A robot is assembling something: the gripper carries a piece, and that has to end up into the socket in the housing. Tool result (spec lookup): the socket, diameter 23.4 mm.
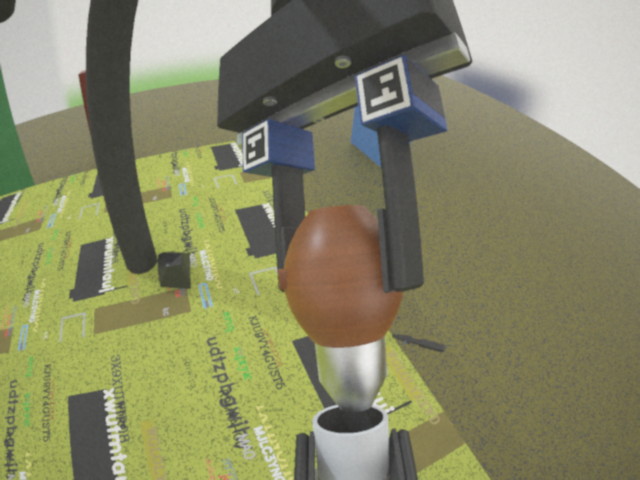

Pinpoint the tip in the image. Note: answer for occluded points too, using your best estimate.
[355, 404]
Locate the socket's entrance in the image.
[350, 418]
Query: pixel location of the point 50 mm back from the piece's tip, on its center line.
[341, 261]
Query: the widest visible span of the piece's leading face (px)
35 px
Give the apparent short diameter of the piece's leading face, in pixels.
14 px
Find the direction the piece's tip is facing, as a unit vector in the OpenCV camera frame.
[0.11, 0.99, -0.04]
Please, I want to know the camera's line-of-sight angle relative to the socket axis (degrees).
64 degrees
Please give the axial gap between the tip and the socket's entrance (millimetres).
5.5 mm
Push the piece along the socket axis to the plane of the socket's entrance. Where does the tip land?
[356, 418]
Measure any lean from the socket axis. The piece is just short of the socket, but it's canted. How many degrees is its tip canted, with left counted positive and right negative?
-2°
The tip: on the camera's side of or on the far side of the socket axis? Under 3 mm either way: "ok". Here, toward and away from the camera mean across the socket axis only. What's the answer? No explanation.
ok
